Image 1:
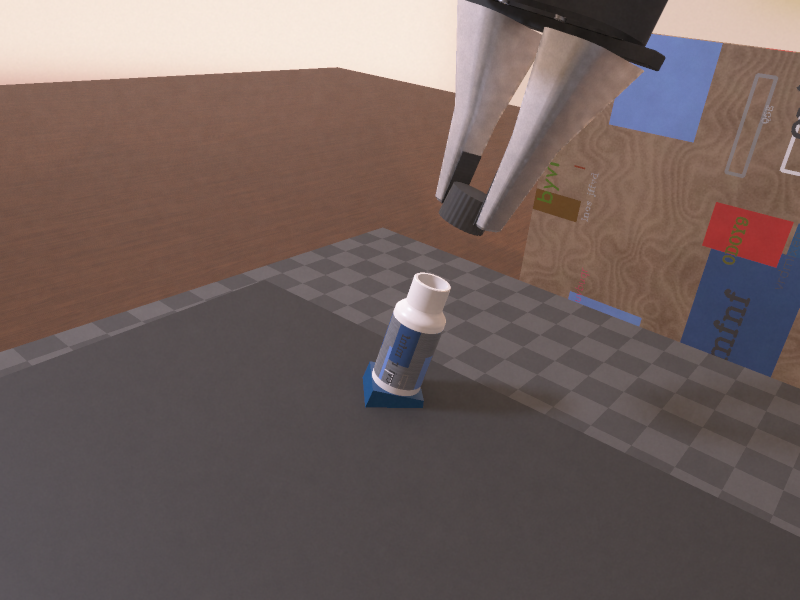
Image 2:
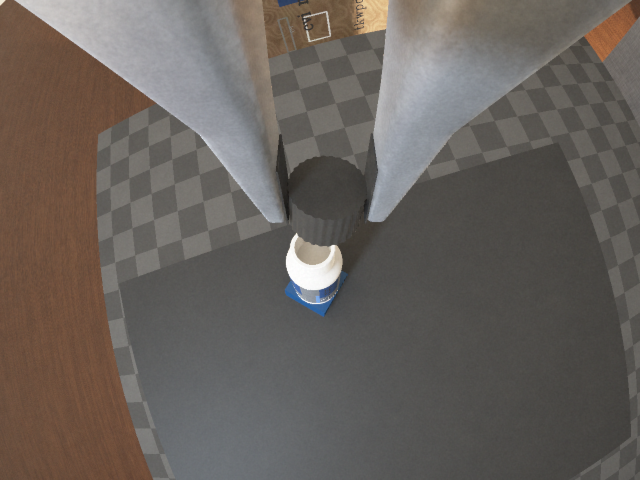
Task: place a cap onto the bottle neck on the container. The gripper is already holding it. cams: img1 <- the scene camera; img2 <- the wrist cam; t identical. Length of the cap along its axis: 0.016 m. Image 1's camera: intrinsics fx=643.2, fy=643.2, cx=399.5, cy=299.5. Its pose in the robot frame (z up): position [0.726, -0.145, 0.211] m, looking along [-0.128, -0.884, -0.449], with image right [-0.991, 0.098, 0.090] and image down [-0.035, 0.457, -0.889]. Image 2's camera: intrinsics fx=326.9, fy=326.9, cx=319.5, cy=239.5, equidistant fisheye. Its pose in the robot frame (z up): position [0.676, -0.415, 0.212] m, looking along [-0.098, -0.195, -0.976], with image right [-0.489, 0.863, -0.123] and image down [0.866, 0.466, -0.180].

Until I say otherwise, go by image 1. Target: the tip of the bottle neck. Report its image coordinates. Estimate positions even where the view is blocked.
(432,281)
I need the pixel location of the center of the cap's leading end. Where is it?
(460,223)
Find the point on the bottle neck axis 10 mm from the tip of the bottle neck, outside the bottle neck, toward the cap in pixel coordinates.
(439,264)
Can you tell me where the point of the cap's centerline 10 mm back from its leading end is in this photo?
(470,205)
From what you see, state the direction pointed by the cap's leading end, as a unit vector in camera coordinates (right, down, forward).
[-0.43, 0.82, 0.38]
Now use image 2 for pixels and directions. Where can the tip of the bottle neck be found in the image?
(312,247)
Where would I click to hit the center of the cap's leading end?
(324,214)
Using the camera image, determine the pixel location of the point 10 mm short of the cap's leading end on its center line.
(326,197)
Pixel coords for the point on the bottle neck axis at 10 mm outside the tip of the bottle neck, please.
(311,238)
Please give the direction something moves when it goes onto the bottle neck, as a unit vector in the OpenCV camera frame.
[0.01, 0.36, 0.93]
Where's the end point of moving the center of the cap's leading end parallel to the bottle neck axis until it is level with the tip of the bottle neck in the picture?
(324,250)
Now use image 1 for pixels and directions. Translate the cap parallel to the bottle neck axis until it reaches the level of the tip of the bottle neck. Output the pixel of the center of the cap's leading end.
(436,286)
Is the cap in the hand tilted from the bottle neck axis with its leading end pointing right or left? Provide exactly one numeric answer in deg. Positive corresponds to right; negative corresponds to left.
-7
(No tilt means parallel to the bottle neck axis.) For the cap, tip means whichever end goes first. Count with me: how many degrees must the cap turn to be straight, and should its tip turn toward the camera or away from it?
2 degrees, away from the camera.
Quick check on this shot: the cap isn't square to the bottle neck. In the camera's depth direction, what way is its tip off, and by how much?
Toward the camera, 2°
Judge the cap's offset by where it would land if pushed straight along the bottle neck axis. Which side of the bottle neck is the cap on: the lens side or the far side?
the lens side
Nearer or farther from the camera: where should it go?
farther
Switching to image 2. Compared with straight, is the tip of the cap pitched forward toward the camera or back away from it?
The tip is pitched forward toward the camera.
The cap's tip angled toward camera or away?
toward
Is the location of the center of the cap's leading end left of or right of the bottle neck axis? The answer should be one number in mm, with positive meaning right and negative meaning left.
5.1
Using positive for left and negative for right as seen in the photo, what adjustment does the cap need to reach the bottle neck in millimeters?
+5.1 mm
